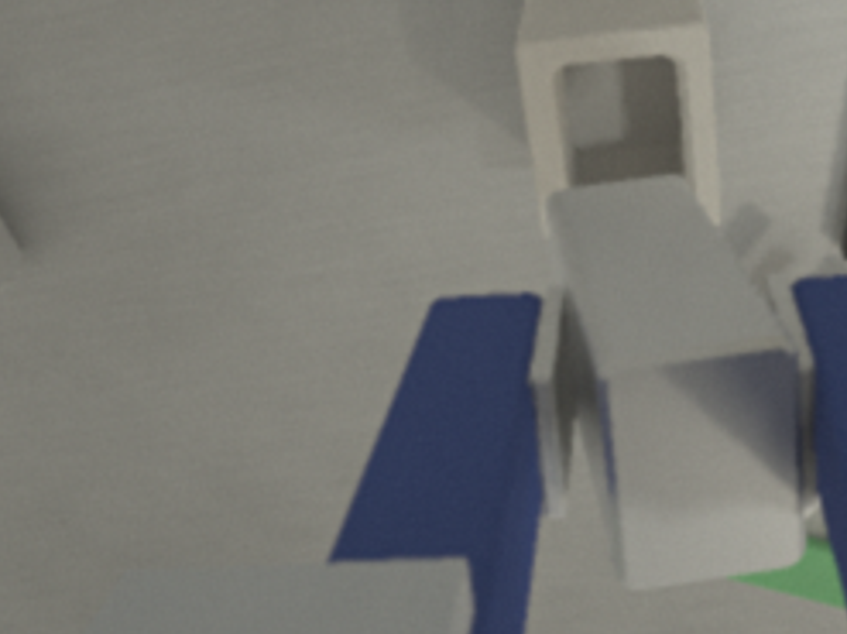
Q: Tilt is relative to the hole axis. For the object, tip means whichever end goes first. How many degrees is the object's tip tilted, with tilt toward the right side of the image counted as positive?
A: -9°
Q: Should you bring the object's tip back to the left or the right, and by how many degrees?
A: The right, 9°
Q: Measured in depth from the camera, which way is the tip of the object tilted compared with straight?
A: Away from the camera
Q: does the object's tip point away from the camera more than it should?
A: yes
